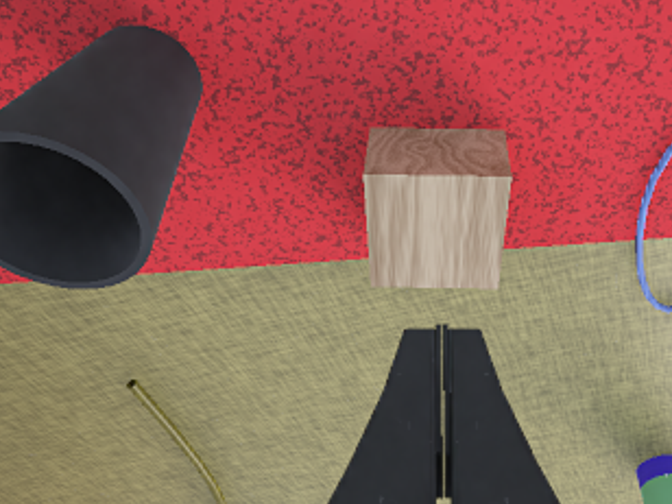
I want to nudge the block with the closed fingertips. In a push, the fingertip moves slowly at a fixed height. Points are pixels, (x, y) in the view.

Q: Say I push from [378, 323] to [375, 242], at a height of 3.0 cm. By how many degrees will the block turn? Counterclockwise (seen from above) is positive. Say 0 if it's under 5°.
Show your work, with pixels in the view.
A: In the view, it goes mostly up.
The center of mass is at [435, 210]. Projected to the push's height, it's at [435, 227].
The push's line passes left of the center of mass.
Pushing up, left of the center of mass, turns it clockwise.
Answer: -24
